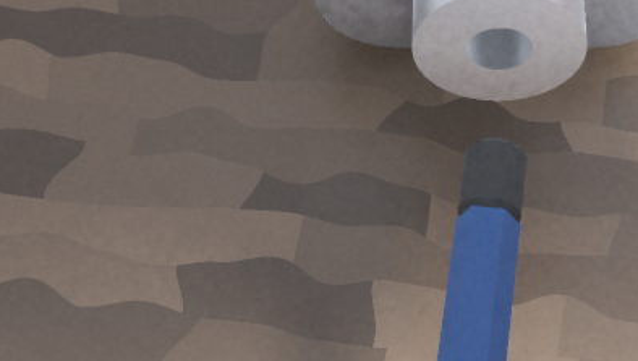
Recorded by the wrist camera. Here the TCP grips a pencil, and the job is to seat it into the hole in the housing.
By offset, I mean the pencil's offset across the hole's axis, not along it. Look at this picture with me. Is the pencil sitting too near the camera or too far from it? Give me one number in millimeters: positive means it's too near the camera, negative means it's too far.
-5.6 mm

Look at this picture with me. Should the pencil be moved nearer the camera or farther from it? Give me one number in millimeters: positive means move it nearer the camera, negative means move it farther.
+5.6 mm

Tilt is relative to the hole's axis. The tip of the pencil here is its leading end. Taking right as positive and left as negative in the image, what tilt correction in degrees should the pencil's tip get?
-7°

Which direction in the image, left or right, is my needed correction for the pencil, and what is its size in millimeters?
Right, 0.7 mm
